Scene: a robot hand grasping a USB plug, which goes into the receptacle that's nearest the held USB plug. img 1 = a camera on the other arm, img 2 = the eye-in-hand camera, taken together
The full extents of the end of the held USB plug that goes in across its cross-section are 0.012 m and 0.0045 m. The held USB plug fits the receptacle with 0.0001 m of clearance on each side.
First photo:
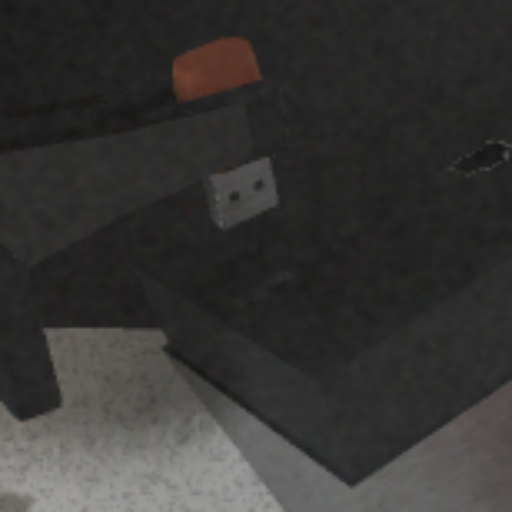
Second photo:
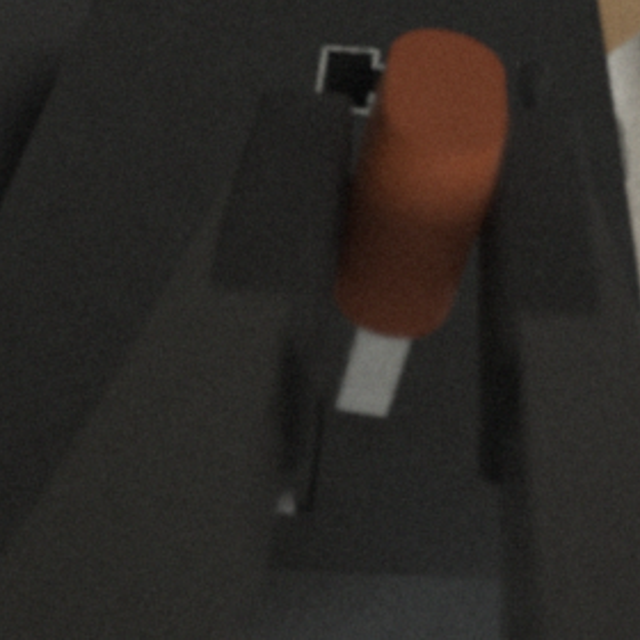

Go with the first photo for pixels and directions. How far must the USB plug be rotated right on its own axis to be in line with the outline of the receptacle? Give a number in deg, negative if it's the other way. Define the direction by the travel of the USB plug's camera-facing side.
1.1
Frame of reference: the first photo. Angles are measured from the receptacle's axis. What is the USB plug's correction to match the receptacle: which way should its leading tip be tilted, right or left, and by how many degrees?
Right, 7.6 degrees
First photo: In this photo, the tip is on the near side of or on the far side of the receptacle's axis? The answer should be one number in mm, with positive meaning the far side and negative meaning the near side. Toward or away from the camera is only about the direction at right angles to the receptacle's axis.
-6.4
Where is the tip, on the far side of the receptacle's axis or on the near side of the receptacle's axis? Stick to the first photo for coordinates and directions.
Near side
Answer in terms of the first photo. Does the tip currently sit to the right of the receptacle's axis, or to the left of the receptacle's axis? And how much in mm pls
2.0 mm right
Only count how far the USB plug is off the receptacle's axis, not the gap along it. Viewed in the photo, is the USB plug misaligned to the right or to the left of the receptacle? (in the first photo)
Right
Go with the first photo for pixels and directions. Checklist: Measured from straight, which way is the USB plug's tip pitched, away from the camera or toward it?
The tip is pitched 6.8° away from the camera.
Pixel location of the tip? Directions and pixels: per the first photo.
[246, 213]
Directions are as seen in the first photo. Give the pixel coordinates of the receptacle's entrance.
[264, 288]
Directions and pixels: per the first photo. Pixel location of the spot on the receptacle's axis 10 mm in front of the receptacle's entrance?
[246, 244]
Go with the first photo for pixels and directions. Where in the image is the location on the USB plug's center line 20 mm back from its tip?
[224, 115]
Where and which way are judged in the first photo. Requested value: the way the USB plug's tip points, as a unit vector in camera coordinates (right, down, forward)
[0.18, 0.80, 0.57]
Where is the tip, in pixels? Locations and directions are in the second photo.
[366, 354]
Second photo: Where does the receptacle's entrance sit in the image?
[296, 452]
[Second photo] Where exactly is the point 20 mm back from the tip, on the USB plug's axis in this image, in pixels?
[413, 199]
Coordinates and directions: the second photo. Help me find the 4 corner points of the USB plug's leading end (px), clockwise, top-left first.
[348, 297], [395, 305], [386, 418], [334, 409]
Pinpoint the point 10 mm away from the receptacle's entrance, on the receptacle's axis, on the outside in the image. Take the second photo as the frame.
[294, 399]
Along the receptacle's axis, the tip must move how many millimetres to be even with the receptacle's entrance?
18.8 mm
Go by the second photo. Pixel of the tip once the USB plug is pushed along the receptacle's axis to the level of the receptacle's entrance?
[362, 458]
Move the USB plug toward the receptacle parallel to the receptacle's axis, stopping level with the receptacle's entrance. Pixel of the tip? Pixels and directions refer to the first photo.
[279, 298]
